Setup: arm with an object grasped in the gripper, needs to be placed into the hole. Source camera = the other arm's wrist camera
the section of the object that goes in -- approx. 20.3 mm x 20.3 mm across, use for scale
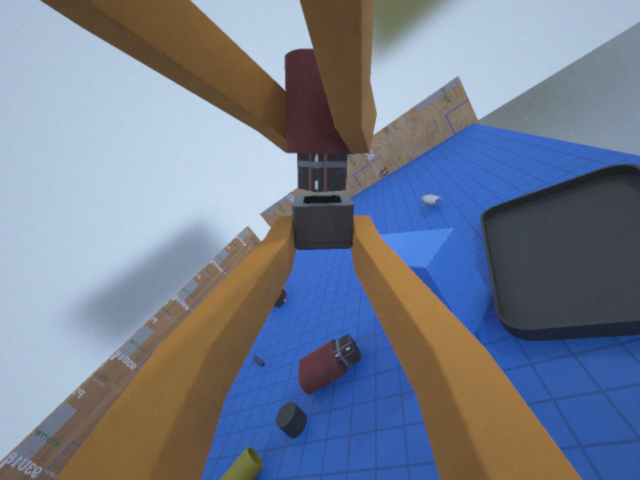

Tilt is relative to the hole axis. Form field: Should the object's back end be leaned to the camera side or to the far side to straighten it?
The back end should be leaned 3° to the camera side.
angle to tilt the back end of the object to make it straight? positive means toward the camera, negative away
+3°
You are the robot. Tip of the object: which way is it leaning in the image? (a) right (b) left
b
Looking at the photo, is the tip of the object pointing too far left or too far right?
It's pointing too far left.
